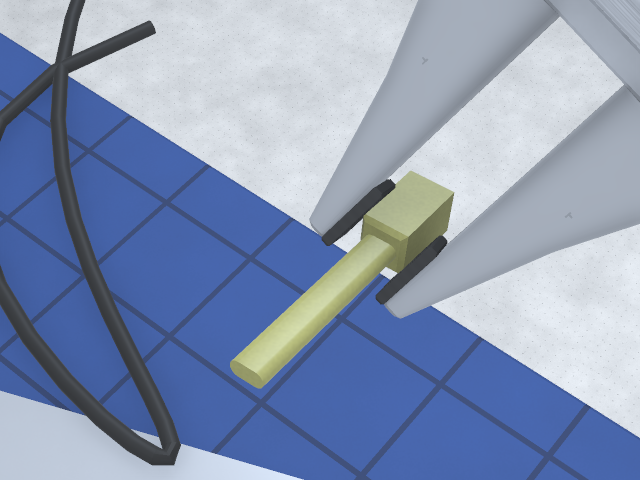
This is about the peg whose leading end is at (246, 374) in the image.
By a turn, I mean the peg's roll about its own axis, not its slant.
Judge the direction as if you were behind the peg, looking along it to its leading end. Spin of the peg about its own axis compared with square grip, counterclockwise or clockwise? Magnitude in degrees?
27° clockwise
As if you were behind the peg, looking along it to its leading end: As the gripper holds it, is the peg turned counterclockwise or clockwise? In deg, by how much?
27° clockwise
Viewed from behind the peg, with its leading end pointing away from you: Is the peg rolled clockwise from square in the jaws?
yes
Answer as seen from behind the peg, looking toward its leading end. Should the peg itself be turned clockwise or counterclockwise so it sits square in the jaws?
counterclockwise
